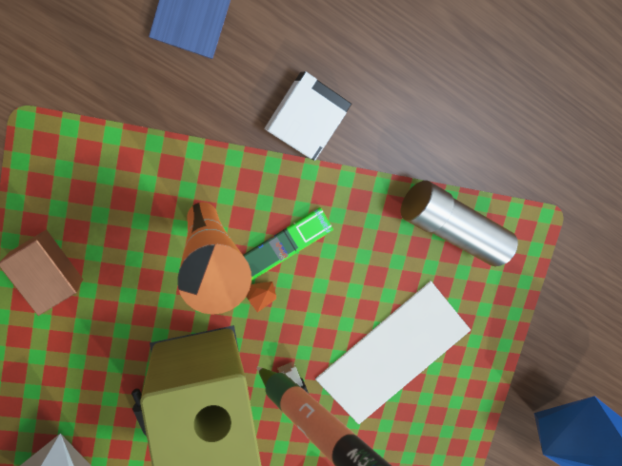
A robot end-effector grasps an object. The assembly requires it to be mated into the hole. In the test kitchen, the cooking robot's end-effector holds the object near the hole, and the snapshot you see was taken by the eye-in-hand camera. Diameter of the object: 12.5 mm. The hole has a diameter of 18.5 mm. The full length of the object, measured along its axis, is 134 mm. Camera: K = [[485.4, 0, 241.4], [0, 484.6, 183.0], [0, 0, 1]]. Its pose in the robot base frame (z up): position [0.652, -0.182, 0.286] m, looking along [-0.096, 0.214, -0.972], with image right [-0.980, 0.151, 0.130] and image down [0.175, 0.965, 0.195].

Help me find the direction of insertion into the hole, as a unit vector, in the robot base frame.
[0.00, 0.18, -0.98]
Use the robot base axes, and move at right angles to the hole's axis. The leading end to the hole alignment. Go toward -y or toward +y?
+y
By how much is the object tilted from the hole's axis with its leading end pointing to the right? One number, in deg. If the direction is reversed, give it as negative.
-16
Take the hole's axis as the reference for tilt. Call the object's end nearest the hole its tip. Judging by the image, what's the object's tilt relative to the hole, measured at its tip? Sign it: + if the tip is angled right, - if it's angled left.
-16°
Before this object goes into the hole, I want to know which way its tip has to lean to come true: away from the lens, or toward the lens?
Away from the lens
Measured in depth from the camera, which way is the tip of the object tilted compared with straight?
Toward the camera
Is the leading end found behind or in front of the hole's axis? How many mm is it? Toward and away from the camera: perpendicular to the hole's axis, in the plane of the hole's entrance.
23.6 mm in front
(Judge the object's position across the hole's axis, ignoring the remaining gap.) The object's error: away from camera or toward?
Toward the camera.
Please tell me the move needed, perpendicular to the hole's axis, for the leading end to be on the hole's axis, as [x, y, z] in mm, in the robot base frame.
[26.4, 23.6, 4.4]
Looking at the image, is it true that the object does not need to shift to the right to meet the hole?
Yes
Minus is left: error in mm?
26.7 mm
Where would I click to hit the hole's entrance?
(212, 423)
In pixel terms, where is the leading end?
(257, 367)
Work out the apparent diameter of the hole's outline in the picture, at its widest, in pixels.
38
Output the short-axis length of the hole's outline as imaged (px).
36
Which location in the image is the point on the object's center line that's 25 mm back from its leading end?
(280, 389)
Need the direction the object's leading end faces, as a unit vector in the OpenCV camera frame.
[-0.38, -0.03, 0.93]
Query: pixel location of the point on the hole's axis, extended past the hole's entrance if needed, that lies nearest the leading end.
(212, 427)
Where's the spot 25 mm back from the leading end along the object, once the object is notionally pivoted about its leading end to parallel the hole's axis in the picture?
(265, 390)
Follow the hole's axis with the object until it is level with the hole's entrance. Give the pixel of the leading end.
(256, 364)
